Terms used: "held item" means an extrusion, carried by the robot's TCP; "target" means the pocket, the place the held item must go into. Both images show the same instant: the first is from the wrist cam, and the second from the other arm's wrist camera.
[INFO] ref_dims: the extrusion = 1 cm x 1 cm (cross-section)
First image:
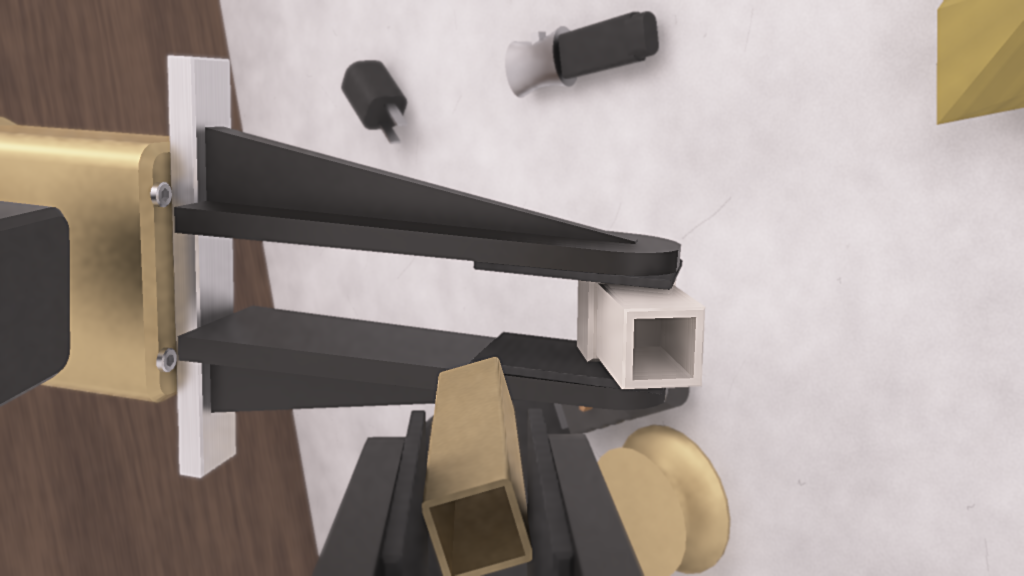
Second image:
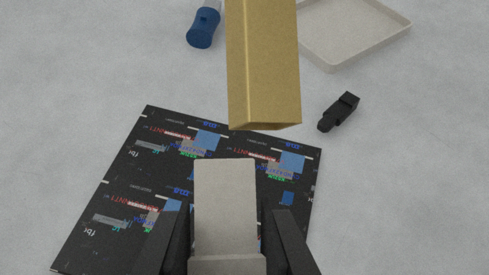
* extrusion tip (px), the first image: (476, 393)
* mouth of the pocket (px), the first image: (664, 348)
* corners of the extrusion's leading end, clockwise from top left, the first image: (437, 373), (498, 355), (515, 413), (455, 430)
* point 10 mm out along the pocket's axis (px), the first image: (682, 366)
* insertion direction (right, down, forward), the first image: [-0.12, -0.20, 0.97]
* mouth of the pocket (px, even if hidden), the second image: (223, 162)
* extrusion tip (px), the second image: (264, 126)
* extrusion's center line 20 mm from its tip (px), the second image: (259, 15)
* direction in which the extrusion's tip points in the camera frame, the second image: [0.04, 0.99, -0.11]
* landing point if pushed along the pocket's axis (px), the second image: (264, 137)
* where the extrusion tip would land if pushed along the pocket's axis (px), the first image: (475, 389)

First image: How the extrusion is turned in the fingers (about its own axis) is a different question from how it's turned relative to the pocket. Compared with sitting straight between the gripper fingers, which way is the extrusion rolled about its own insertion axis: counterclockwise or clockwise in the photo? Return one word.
counterclockwise

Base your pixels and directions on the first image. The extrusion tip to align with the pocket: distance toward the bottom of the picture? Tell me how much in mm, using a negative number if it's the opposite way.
-5.8

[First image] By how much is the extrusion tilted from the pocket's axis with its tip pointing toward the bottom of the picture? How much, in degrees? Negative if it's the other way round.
1

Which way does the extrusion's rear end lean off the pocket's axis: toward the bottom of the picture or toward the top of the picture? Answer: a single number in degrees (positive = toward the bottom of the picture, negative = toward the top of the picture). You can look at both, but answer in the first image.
-1

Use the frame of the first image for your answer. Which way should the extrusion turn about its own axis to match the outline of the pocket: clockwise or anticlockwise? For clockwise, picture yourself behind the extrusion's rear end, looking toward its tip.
clockwise
